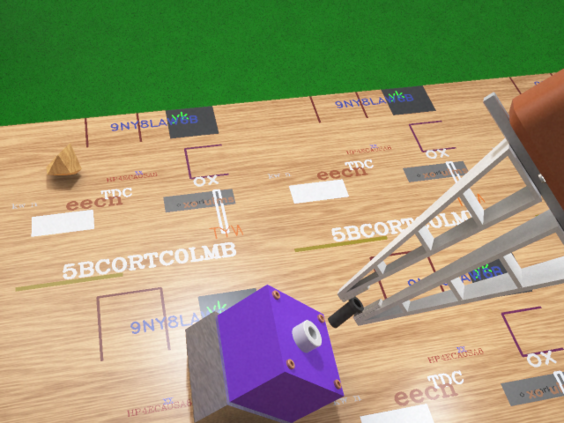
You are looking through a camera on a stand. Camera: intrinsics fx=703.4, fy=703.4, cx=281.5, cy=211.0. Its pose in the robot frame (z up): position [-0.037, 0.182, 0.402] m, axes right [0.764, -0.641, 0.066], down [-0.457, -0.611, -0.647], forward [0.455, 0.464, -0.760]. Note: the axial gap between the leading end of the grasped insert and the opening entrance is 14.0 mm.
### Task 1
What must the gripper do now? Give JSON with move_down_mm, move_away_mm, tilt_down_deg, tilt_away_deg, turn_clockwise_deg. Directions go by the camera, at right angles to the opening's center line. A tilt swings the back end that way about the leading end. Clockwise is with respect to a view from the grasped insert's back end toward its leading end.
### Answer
{"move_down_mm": -0.4, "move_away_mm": 1.3, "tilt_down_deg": 8, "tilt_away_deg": 2, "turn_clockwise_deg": 0}
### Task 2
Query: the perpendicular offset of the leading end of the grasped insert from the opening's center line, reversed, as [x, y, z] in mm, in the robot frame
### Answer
[1.1, 0.6, -0.7]
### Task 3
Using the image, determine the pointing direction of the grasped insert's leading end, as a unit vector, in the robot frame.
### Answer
[-0.61, 0.24, -0.75]
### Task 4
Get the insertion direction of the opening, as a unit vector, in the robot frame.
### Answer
[-0.63, 0.36, -0.68]
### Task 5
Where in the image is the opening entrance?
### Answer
(313, 333)
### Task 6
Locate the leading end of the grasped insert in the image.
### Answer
(332, 322)
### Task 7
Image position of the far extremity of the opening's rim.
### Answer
(315, 331)
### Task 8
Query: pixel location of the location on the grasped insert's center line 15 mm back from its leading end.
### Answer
(352, 307)
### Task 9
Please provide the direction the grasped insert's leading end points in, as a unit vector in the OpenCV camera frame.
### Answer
[-0.67, 0.62, 0.40]
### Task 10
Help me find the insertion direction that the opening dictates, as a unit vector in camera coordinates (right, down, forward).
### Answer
[-0.76, 0.51, 0.40]
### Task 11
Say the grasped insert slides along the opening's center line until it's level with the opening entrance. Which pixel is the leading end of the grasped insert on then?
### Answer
(312, 334)
